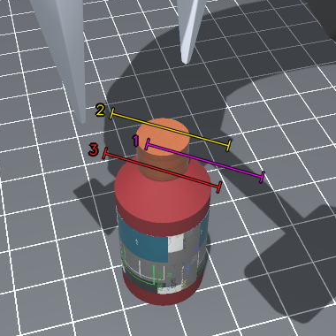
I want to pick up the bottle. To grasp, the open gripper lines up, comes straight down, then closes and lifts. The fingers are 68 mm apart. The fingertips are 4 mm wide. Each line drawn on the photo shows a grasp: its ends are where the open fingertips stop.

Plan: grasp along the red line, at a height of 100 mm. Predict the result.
It's held firmly, and lifts cleanly.
